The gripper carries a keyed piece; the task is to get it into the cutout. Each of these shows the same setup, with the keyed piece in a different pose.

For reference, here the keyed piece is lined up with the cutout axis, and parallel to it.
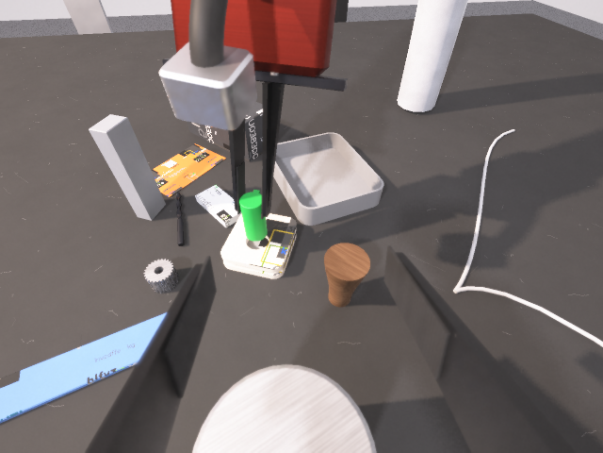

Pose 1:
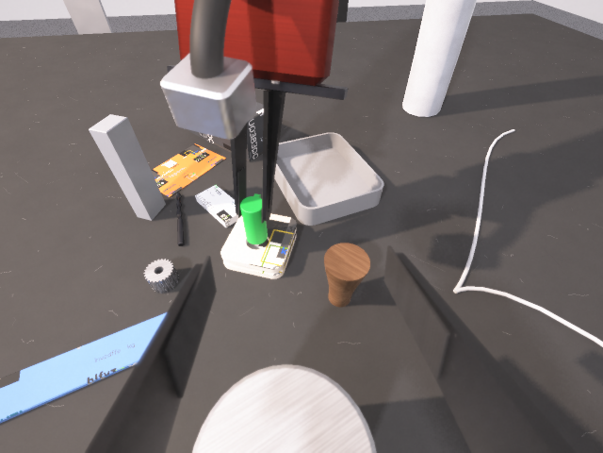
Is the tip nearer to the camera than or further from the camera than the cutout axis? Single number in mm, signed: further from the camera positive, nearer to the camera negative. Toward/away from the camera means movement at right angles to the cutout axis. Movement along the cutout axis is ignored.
0.0
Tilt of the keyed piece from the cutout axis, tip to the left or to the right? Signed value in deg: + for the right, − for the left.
0
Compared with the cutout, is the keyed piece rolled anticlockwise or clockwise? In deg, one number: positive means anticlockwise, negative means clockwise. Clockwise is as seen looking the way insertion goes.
0
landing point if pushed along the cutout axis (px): (257, 240)
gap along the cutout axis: 5.1 mm

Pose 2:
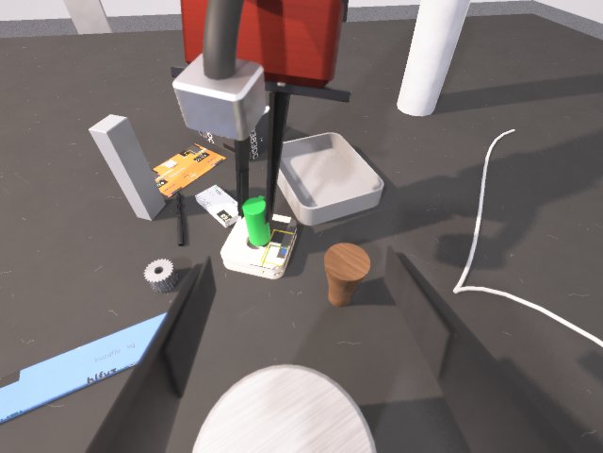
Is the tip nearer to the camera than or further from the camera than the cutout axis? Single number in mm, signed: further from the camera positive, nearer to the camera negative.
-1.1
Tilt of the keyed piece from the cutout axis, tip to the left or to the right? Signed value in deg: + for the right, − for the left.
1
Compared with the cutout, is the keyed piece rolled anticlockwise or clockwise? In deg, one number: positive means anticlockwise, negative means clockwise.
-12
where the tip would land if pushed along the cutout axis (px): (260, 241)
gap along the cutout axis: 4.4 mm

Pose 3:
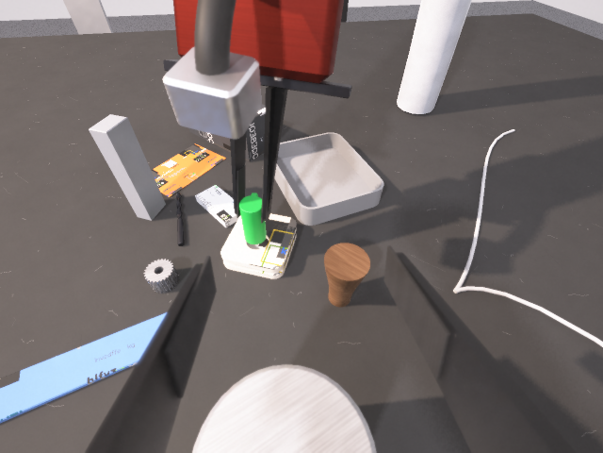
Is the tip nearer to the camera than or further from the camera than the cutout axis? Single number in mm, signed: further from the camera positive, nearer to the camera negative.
-2.8
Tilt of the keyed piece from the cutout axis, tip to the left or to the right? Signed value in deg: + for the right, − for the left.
-1
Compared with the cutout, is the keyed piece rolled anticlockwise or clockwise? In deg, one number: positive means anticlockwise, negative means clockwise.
8
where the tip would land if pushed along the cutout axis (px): (256, 243)
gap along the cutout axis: 9.0 mm

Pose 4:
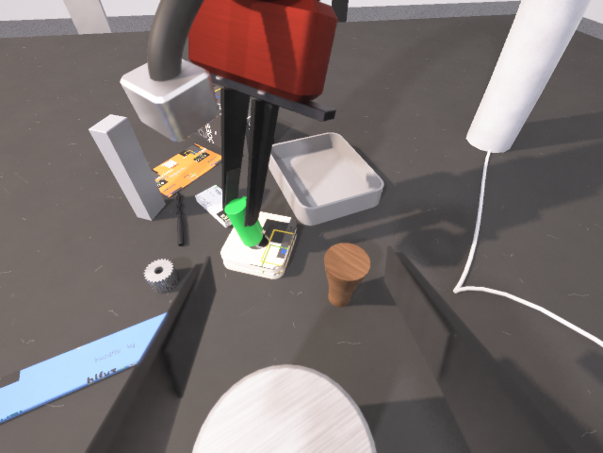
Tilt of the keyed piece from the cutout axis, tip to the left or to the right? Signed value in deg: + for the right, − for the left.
13
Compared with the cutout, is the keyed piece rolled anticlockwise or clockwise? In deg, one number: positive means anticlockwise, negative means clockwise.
-21
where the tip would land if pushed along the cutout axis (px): (253, 240)
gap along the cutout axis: 2.6 mm

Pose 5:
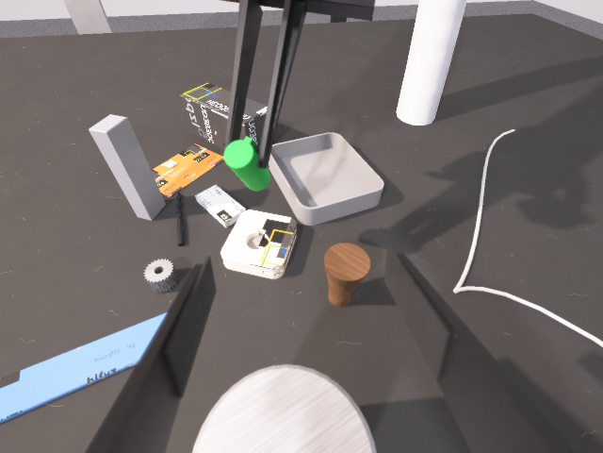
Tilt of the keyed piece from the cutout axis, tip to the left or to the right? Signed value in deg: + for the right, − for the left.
15
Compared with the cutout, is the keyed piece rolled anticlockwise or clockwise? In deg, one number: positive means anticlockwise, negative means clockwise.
-20
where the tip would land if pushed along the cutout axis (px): (265, 239)
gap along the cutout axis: 67.0 mm
